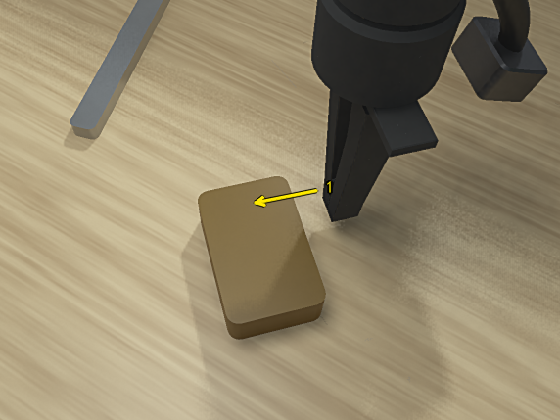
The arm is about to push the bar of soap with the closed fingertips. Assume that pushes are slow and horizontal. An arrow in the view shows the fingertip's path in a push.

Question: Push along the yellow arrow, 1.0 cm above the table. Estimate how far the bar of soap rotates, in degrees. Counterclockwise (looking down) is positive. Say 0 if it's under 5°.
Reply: 24
